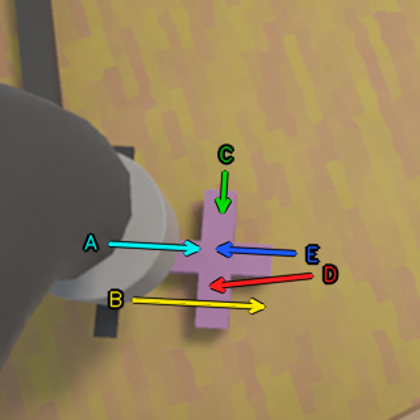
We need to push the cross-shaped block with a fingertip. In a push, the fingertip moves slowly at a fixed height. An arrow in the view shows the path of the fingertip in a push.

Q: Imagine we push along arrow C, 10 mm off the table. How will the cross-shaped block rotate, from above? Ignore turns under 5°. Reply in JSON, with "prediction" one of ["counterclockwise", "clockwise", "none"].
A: {"prediction": "none"}
